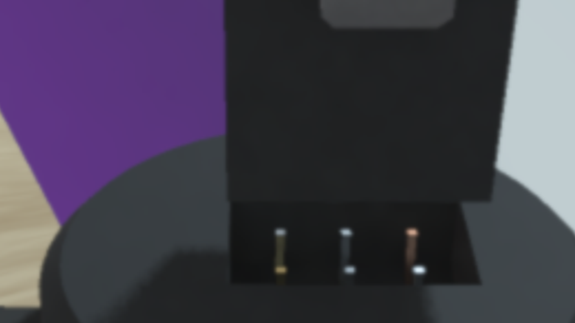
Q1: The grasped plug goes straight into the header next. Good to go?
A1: Yes. It's lined up and straight, so slide it straight in.
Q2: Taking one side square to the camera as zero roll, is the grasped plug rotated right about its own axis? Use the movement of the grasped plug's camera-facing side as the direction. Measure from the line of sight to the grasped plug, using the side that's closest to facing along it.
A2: Yes
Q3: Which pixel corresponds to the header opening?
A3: [348, 236]
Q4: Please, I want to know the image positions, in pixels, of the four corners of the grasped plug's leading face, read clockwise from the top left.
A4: [230, 119], [466, 119], [491, 204], [226, 204]
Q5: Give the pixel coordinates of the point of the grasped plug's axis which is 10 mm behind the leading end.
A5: [359, 48]
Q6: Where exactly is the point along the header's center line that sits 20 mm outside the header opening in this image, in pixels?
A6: [360, 21]
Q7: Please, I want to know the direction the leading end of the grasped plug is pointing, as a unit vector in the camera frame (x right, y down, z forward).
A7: [0.00, 0.80, 0.60]
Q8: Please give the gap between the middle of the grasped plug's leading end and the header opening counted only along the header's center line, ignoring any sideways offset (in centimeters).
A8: 0.77 cm
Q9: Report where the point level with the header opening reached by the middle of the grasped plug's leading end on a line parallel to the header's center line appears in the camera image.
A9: [348, 236]
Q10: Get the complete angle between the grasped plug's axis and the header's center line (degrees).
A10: 0°
